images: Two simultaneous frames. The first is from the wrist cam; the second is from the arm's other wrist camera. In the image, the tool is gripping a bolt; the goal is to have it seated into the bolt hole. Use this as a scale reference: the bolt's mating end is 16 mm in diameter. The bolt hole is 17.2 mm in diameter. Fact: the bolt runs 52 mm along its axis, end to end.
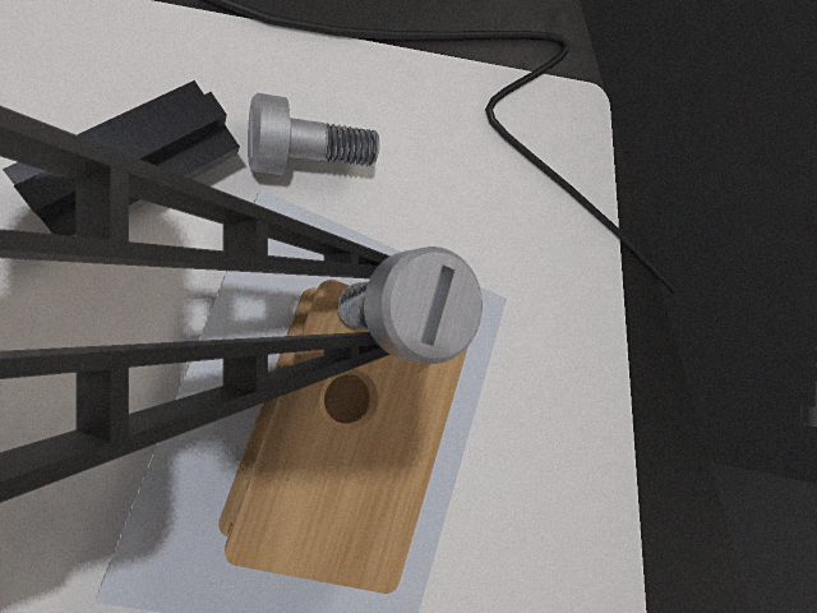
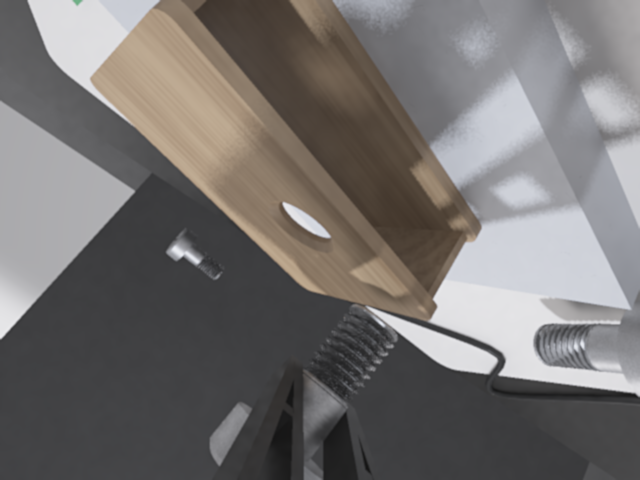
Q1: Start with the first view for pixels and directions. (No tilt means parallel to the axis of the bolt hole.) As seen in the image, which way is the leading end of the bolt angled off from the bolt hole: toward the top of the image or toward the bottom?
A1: top
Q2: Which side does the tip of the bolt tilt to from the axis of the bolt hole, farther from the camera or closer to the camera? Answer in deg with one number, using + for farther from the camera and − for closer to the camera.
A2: -5
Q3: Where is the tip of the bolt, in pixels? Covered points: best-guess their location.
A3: (358, 305)
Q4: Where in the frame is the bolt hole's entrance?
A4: (349, 399)
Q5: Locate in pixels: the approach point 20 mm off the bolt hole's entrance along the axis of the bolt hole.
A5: (368, 405)
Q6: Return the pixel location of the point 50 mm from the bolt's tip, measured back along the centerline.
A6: (434, 305)
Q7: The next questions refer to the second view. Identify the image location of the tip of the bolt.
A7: (375, 321)
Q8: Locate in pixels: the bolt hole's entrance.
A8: (300, 227)
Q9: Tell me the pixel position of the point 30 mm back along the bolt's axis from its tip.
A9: (307, 411)
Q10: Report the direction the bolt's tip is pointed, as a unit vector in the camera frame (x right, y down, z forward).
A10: [0.63, -0.74, 0.26]
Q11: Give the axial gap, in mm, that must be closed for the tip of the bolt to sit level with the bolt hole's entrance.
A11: 7.0 mm
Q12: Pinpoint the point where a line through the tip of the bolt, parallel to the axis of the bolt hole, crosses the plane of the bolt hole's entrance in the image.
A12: (388, 300)
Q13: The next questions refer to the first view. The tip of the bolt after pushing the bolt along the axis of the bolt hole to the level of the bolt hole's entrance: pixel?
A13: (352, 307)
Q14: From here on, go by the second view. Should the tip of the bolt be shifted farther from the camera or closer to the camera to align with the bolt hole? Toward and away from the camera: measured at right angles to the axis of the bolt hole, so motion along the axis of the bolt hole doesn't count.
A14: Closer
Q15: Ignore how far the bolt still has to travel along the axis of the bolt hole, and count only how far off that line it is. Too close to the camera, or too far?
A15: Too far.
